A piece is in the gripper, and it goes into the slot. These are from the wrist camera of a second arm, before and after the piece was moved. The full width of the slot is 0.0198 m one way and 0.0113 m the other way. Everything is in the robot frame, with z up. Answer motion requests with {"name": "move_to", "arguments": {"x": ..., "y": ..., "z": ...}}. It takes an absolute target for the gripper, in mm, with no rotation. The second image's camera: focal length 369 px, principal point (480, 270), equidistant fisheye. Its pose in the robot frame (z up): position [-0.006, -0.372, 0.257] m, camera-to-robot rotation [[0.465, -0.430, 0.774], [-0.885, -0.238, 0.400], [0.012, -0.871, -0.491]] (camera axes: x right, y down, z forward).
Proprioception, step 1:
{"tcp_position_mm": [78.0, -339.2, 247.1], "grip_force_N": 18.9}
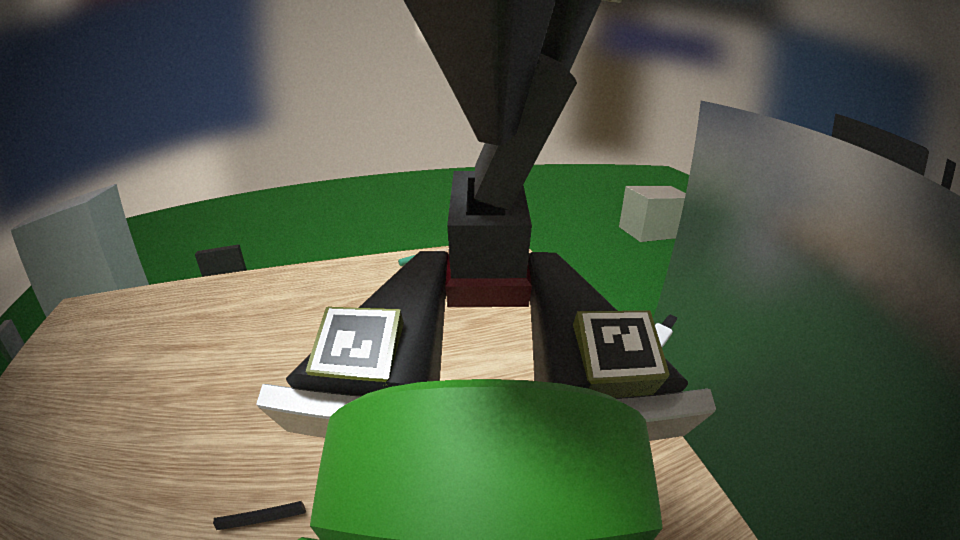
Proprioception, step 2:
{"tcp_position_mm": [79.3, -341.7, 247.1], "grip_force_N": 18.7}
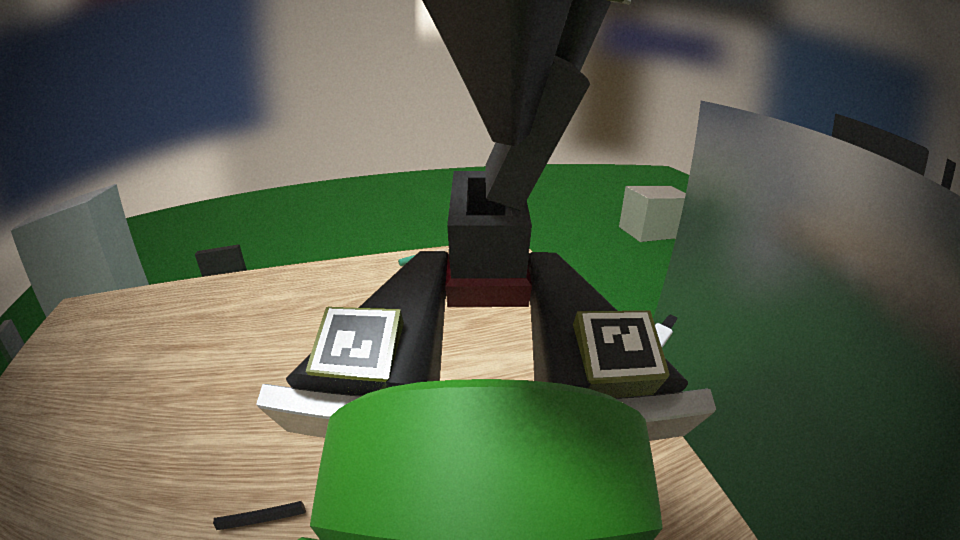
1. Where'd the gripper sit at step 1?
[78.0, -339.2, 247.1]
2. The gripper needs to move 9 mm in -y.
{"name": "move_to", "arguments": {"x": 79.3, "y": -350.7, "z": 247.1}}
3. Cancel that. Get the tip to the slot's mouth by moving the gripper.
{"name": "move_to", "arguments": {"x": 78.7, "y": -338.3, "z": 244.9}}
